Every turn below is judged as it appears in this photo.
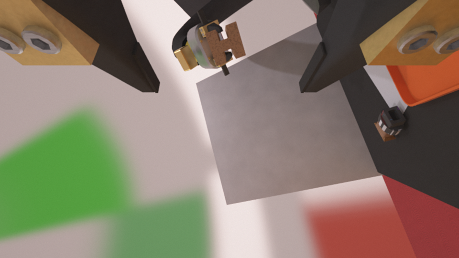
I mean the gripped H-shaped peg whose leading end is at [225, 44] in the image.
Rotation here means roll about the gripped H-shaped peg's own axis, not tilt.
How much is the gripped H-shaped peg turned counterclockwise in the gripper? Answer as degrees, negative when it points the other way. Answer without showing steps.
-4.1
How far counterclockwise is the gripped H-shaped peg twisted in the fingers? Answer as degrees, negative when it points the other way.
-4.1
